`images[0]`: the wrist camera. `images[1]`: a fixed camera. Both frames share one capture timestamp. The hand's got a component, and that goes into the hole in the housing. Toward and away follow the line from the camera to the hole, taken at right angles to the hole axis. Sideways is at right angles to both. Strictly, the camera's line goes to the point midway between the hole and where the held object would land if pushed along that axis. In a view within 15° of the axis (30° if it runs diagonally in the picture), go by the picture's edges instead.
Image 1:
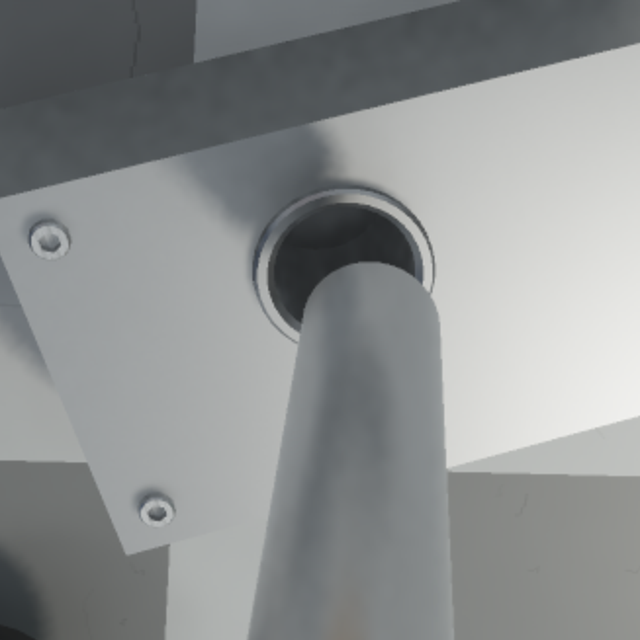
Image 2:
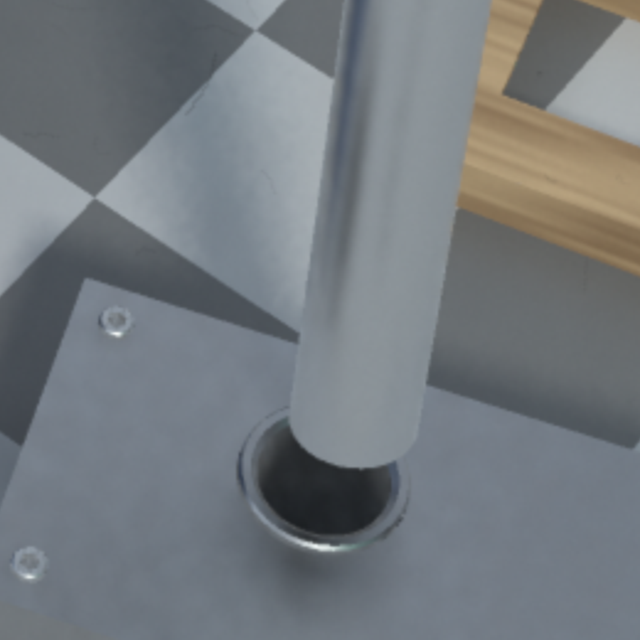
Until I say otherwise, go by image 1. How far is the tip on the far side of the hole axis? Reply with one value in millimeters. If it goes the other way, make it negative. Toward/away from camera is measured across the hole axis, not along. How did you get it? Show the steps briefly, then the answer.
Image 1: tip at [371, 328], hole at [346, 276]
Image 2: tip at [353, 421], hole at [325, 473]
Let g be the gap along the axis, d the offset away from image 1's camera, and s the offset to the right in image 1
s ≈ 0.9 mm
In image 1 it looks 6.0 mm out along the axis: 0.44 g + 0.9 d = 6.0
In image 2 it looks 6.8 mm out along the axis: 0.55 g - 0.83 d + 0.07 s = 6.8
Solving: g = 12.8 mm, d = 0.4 mm
=> 0.4
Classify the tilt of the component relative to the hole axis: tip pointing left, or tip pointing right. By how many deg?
right, 7 degrees
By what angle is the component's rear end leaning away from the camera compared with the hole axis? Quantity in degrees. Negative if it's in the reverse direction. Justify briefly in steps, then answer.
Tip at [371, 328]
50 mm back along its center line: [358, 534]
If it were straight, that would be at [459, 596]
The difference has a component of 81.4 px closer to the camera
At about 9.72 px/mm, that's 81.4 / 9.72 = 8.4 mm
Its rear end leans asin(8.4 / 50) = 10° that way, so its tip points farther from the camera
=> -10
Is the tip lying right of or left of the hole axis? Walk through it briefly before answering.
Tip at [371, 328], hole at [346, 276]
Gap along the axis ≈ 12.8 mm
Pushed straight in, it lands at [355, 276]
Its miss has a component of 8.1 px right
Scale that way ≈ 8.86 px/mm
Offset = 8.1 / 8.86 = 0.9 mm
=> right
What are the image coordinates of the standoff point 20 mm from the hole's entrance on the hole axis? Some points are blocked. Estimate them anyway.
[372, 358]
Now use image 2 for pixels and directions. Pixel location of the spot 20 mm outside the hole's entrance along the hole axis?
[358, 383]
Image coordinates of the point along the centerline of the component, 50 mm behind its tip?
[403, 93]
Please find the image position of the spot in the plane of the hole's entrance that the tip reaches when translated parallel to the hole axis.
[332, 478]
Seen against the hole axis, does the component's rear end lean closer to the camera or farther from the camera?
farther
